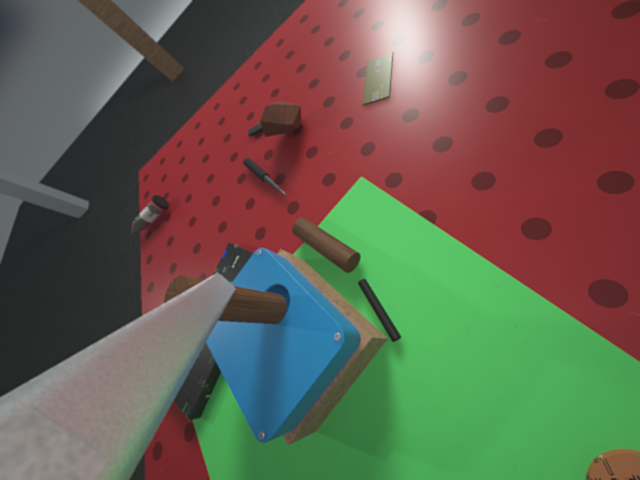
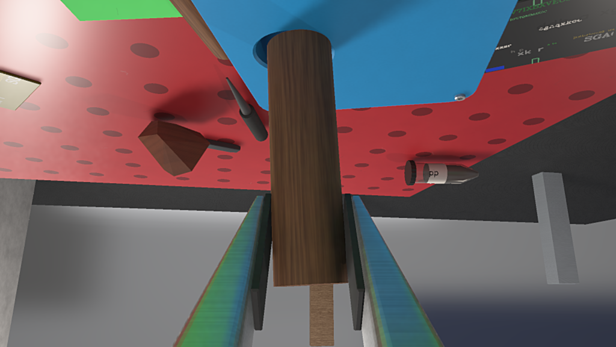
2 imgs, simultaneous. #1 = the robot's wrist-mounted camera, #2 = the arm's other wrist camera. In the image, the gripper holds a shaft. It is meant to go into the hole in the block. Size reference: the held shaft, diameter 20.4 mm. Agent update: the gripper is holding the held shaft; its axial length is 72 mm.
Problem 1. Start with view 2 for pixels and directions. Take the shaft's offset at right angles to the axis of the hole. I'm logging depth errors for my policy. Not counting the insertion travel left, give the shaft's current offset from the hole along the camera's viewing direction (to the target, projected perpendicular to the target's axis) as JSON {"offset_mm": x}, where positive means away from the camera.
{"offset_mm": -4.7}
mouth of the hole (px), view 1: (274, 302)
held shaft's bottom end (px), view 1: (275, 309)
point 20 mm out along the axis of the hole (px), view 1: (255, 298)
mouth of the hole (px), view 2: (293, 54)
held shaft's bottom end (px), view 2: (299, 48)
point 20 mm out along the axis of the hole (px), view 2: (293, 110)
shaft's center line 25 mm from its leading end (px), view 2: (302, 121)
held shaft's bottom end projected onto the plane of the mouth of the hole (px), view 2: (299, 46)
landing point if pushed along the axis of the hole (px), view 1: (275, 309)
